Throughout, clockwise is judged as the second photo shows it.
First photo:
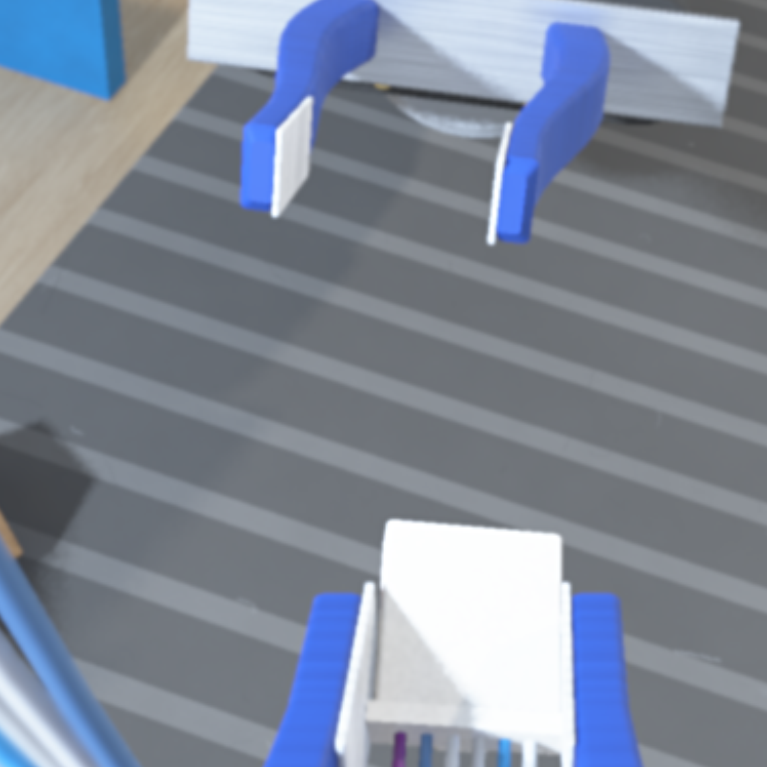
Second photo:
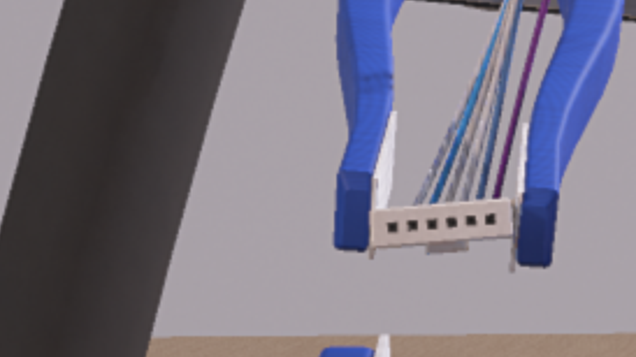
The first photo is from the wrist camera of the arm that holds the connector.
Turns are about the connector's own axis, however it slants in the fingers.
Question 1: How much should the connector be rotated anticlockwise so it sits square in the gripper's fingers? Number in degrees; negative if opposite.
-9.9
